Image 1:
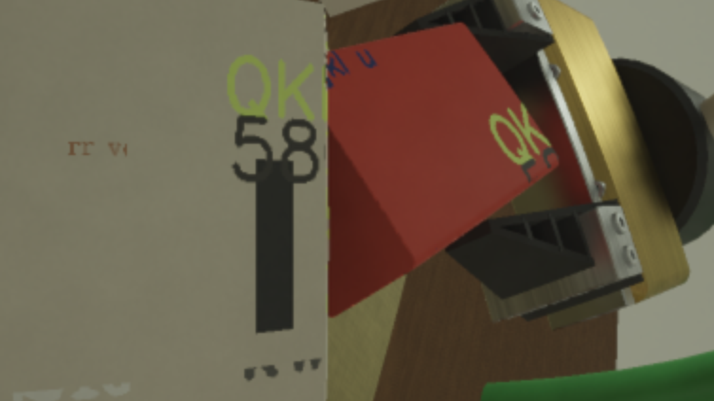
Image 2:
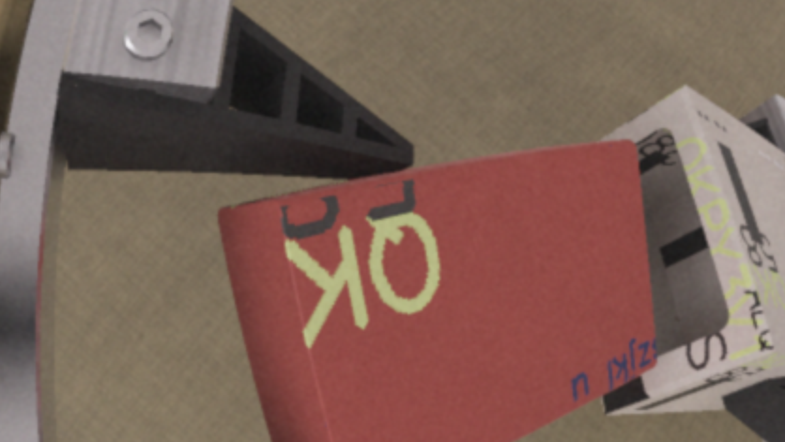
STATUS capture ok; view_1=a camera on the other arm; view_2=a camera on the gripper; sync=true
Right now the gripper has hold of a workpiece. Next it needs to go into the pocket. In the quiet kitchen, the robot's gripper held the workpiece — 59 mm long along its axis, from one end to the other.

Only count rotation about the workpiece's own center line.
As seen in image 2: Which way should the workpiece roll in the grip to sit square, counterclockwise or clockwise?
counterclockwise

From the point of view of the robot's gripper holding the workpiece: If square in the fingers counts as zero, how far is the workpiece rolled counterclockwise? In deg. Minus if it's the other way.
-7

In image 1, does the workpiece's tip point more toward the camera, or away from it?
toward

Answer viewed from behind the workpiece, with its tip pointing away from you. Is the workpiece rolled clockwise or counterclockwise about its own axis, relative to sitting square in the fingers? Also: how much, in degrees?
clockwise, 7°

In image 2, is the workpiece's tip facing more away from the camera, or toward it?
away
